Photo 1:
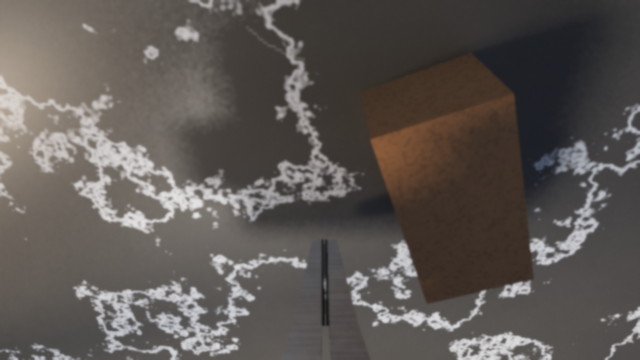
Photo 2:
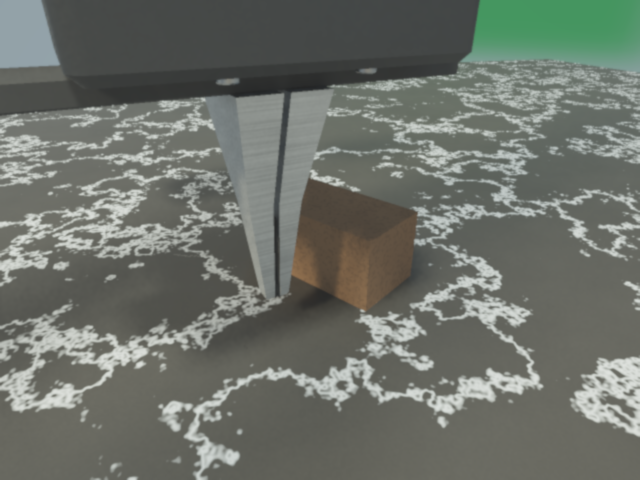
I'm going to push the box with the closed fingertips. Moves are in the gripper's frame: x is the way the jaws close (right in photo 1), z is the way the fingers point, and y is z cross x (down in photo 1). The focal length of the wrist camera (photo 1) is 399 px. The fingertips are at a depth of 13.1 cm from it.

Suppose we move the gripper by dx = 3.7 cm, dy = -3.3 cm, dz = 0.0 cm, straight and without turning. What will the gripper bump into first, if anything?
The box

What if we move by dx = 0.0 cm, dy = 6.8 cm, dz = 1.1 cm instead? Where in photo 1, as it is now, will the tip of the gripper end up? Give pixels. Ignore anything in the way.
[325, 339]

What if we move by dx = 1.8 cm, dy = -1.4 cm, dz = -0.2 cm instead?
[381, 215]
